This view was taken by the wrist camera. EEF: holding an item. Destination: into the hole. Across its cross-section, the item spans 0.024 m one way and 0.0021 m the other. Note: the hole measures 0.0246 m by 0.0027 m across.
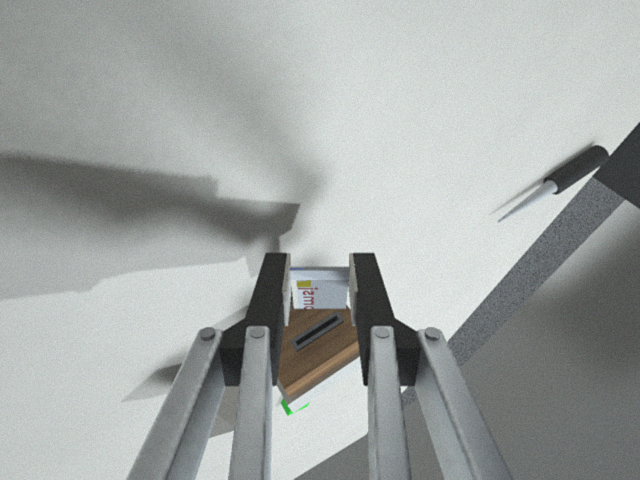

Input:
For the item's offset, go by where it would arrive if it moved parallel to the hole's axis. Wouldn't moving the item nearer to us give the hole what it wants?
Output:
Yes
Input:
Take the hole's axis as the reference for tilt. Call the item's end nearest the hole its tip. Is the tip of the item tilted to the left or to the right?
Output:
The tip is tilted to the left.
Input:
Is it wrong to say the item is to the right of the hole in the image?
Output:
No
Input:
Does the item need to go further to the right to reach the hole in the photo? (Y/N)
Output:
N
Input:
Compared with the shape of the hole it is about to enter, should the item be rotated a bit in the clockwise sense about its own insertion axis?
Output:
No
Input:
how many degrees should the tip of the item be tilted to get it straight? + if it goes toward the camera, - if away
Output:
-2°
